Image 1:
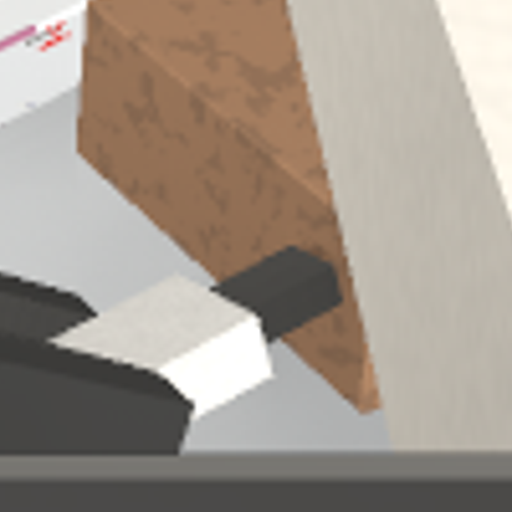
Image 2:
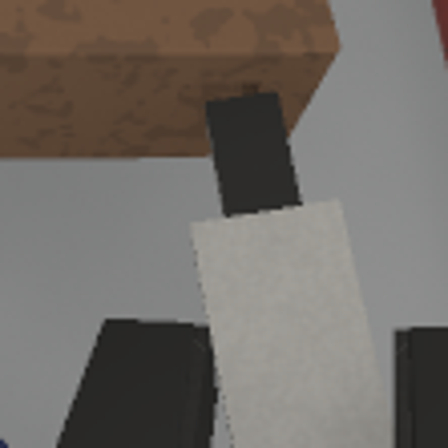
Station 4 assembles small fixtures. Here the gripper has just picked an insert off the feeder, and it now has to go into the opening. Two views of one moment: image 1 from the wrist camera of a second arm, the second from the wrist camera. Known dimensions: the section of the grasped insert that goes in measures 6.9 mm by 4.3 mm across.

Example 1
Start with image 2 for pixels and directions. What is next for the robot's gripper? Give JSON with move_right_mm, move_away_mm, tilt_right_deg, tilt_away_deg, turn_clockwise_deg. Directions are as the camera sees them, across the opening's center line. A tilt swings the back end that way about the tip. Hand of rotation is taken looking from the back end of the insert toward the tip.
{"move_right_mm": -2.2, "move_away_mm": -0.8, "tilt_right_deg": 2, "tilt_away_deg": -10, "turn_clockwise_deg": 16}
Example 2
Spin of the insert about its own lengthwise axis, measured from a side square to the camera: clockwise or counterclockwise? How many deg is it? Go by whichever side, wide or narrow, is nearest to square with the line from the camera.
Clockwise, 4°
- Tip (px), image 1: (318, 272)
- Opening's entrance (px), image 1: (308, 258)
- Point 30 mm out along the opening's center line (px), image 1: (52, 341)
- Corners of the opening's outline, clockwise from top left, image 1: (287, 216), (336, 258), (330, 301), (282, 259)
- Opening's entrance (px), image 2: (216, 97)
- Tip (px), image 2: (240, 102)
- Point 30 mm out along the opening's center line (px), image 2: (285, 401)
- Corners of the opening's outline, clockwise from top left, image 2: (181, 83), (262, 82), (248, 110), (169, 112)
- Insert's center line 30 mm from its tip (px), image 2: (305, 416)
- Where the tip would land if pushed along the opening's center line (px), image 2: (239, 97)
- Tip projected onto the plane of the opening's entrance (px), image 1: (323, 271)
